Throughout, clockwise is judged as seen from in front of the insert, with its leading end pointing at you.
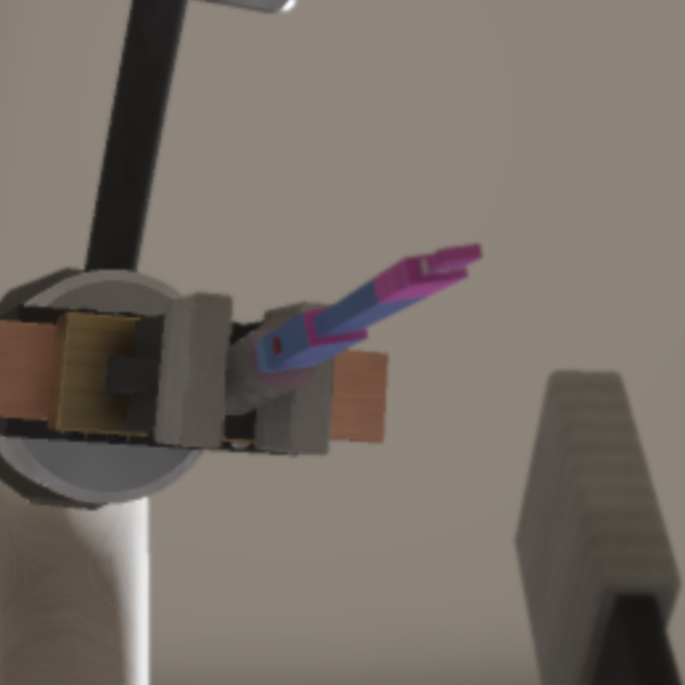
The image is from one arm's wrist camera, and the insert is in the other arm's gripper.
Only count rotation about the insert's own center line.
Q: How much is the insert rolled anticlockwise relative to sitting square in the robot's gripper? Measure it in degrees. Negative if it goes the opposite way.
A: 13

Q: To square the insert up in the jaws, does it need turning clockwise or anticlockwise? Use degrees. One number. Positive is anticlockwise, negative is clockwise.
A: -13
